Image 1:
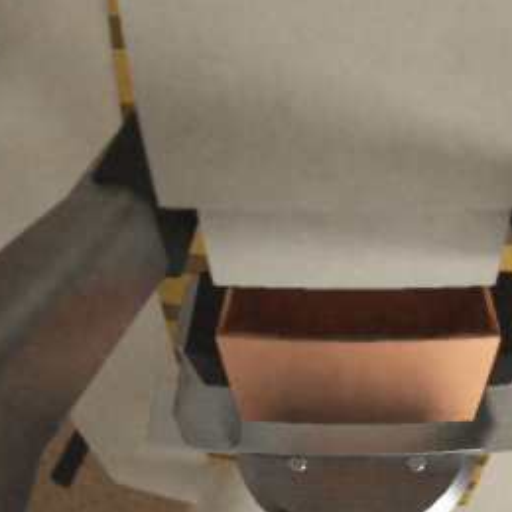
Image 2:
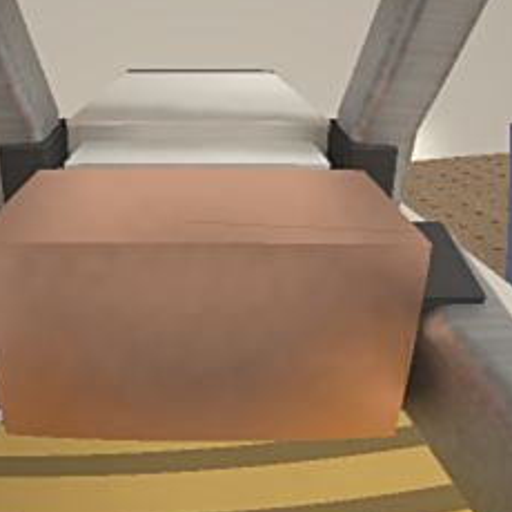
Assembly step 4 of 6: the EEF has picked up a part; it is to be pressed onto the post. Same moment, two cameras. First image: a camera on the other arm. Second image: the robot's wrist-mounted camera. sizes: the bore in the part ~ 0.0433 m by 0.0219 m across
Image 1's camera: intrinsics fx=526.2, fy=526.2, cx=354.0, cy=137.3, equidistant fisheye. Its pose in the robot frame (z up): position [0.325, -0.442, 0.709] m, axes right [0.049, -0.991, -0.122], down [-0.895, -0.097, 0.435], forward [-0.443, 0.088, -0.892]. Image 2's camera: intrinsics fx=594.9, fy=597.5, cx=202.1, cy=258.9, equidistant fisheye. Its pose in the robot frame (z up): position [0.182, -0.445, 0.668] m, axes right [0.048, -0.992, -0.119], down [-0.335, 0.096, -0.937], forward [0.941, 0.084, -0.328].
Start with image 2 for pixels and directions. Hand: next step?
Move the part 0.6 mm left. Then slide it straight on.
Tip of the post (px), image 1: (354, 242)
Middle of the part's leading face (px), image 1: (358, 286)
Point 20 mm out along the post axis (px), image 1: (354, 322)
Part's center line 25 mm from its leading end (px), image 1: (357, 368)
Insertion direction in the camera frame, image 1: [0.00, -0.86, -0.50]
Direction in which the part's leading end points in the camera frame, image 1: [0.00, -0.86, -0.50]
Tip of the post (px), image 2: (197, 224)
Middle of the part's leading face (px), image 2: (201, 248)
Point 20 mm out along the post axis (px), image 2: (196, 278)
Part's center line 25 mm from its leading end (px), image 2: (200, 339)
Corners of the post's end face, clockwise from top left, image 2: (64, 164), (330, 164), (320, 281), (74, 281)
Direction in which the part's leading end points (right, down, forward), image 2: [0.00, -0.40, 0.92]
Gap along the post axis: 10.2 mm
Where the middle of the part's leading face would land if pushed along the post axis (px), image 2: (201, 224)
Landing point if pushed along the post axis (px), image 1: (358, 242)

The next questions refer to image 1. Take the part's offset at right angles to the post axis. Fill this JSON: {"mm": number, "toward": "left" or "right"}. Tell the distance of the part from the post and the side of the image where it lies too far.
{"mm": 0.6, "toward": "right"}

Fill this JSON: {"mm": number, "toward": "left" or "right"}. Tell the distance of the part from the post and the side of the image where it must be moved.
{"mm": 0.6, "toward": "left"}

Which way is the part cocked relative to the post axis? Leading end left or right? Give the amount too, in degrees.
0°
